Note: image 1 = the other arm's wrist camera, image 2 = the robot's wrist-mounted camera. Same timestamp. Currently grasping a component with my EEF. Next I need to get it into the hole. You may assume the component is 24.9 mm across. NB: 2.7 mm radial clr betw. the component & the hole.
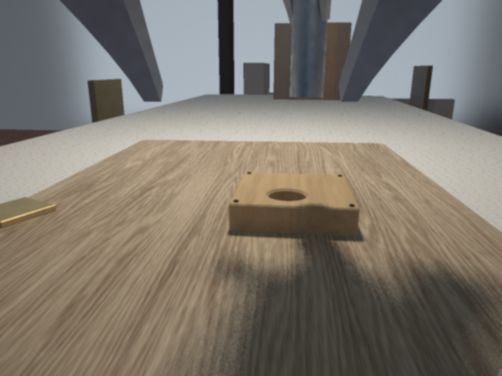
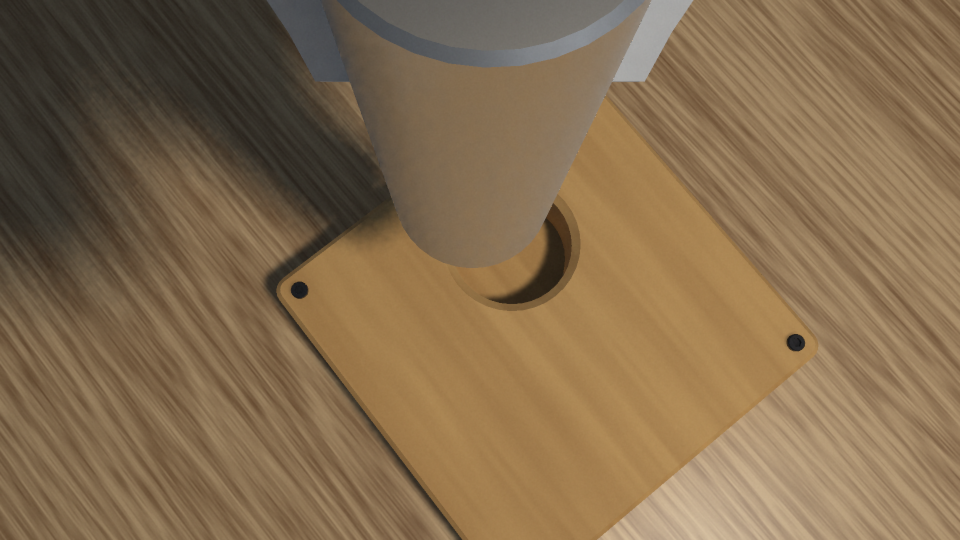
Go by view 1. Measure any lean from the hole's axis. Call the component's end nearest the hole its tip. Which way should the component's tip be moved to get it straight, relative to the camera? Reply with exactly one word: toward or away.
away
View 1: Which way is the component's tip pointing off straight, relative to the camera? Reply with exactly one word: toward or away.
toward
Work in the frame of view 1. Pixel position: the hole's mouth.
[287, 194]
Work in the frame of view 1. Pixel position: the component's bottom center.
[306, 97]
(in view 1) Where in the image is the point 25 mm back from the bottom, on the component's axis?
[307, 62]
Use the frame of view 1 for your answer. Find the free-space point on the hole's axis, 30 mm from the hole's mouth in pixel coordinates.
[288, 158]
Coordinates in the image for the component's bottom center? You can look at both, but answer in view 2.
[472, 190]
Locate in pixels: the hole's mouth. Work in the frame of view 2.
[511, 242]
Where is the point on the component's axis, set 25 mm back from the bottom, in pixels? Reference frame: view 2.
[474, 146]
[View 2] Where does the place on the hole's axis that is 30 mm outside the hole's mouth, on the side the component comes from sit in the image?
[516, 213]
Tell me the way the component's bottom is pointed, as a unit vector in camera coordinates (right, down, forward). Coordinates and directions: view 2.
[-0.02, 0.14, 0.99]
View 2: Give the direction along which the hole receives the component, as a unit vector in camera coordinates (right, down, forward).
[0.00, 0.18, 0.98]
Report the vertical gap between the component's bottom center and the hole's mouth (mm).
77.3
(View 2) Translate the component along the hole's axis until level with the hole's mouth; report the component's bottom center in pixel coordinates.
[474, 274]
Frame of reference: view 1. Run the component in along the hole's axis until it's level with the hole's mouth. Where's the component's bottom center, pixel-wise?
[302, 194]
